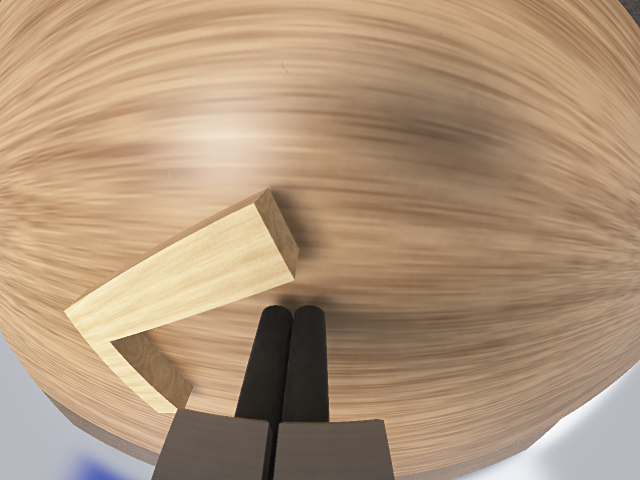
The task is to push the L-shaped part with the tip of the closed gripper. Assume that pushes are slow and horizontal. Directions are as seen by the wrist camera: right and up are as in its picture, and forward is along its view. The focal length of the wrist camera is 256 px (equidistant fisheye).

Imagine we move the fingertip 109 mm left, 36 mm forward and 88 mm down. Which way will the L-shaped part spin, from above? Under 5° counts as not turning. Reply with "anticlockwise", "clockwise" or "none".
clockwise
